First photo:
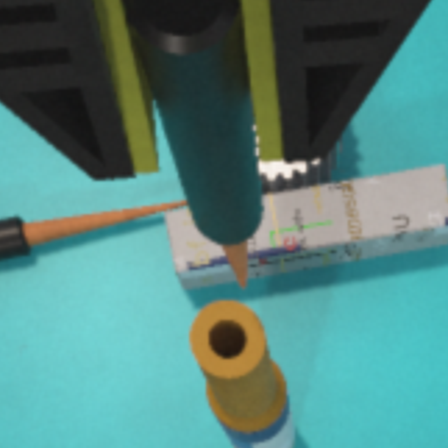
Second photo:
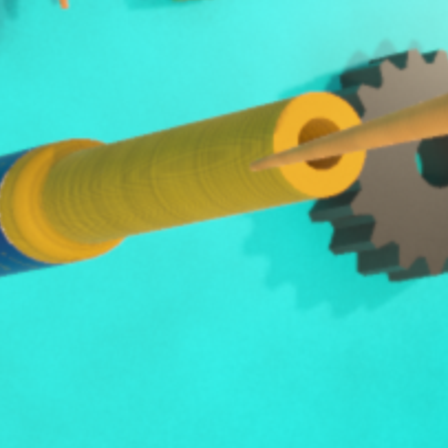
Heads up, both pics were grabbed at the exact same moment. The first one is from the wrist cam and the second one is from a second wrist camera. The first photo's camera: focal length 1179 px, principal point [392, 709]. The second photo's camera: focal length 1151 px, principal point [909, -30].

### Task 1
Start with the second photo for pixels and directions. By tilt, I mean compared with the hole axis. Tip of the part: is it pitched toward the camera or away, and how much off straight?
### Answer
Toward, 2°
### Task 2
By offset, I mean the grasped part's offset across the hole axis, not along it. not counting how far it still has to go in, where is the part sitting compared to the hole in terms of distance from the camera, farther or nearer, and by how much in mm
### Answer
nearer, 10 mm
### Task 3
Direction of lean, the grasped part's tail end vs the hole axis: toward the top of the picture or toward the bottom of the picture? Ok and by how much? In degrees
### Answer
Up, 2 degrees
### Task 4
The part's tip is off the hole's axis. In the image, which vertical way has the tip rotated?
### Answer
Down
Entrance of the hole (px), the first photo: [227, 339]
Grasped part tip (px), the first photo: [243, 284]
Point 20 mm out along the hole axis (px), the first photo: [217, 311]
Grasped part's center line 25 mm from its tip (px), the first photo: [235, 247]
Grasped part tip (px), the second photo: [253, 166]
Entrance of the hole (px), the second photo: [321, 143]
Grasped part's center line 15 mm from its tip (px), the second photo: [345, 141]
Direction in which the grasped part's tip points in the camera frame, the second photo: [-0.90, 0.25, 0.35]
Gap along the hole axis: 0 mm
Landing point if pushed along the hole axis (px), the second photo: [252, 166]
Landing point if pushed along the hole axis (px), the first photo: [243, 284]
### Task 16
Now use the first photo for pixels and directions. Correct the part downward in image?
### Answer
Yes
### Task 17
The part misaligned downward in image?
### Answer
No
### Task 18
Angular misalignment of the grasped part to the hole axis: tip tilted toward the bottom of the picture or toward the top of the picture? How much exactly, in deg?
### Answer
Up, 2 degrees
